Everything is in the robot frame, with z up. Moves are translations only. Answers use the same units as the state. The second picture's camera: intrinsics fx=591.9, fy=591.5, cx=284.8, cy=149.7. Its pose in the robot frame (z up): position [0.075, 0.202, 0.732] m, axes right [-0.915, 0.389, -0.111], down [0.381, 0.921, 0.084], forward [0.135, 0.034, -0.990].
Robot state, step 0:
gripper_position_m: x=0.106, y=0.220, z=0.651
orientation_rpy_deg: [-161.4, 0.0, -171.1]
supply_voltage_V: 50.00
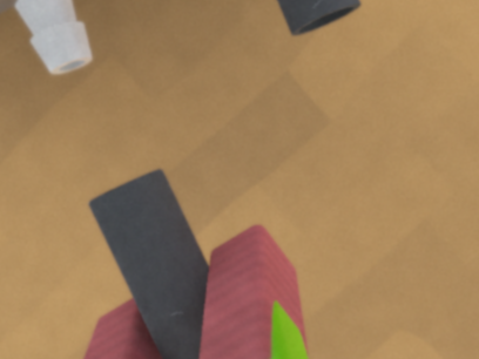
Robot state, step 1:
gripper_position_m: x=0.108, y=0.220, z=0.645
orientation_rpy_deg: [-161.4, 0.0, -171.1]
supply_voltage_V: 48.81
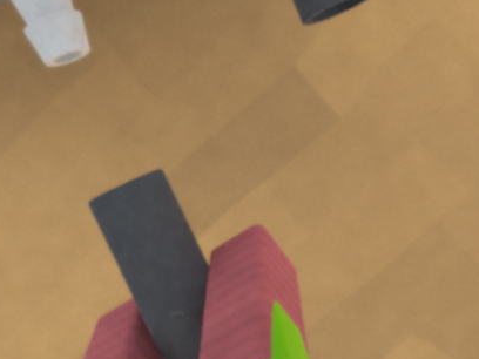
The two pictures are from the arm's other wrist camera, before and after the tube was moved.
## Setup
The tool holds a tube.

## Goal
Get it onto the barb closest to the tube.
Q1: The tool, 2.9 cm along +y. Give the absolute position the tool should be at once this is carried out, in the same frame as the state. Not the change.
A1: x=0.108, y=0.249, z=0.645
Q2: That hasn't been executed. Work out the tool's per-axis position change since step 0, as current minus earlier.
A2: x=0.002, y=0.000, z=-0.006
